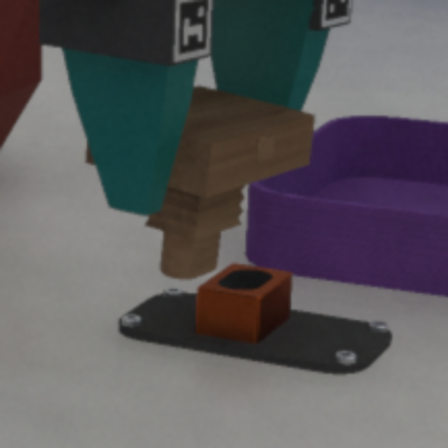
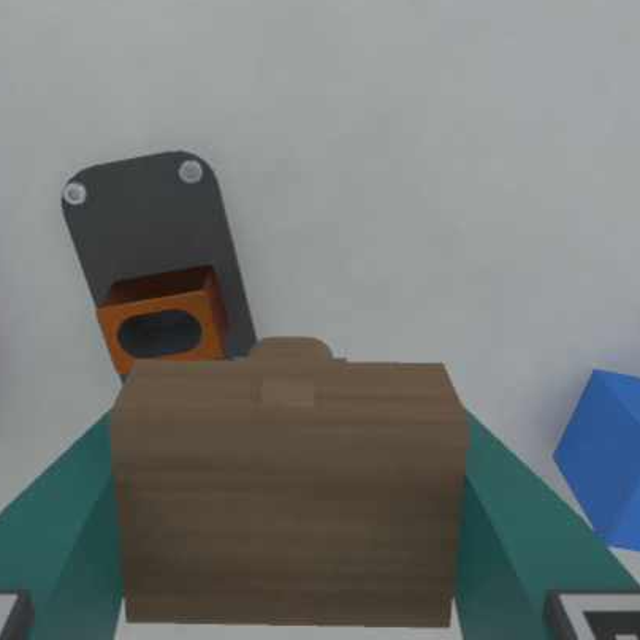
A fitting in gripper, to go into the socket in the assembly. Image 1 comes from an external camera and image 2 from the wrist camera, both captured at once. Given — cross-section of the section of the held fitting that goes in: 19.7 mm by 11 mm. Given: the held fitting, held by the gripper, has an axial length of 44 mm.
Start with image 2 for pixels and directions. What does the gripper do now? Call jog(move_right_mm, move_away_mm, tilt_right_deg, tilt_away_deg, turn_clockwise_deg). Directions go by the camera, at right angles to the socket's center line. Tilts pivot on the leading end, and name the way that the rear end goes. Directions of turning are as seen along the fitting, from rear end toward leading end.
jog(-32.1, 8.2, 2, 4, -11)
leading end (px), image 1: (188, 270)
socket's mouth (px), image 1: (245, 279)
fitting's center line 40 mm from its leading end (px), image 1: (203, 127)
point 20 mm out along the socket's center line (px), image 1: (248, 213)
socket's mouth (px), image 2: (159, 334)
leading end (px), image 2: (290, 356)
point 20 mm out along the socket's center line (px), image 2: (137, 390)
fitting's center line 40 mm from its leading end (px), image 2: (287, 506)
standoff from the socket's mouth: 11 mm
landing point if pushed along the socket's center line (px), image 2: (290, 328)
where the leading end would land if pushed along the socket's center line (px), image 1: (187, 308)
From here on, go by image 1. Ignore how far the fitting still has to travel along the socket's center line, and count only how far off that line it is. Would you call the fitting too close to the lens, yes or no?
Yes
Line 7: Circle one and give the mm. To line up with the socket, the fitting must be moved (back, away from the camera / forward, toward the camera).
Back, away from the camera, 29 mm
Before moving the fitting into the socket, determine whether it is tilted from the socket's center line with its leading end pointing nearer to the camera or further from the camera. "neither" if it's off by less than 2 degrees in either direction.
neither
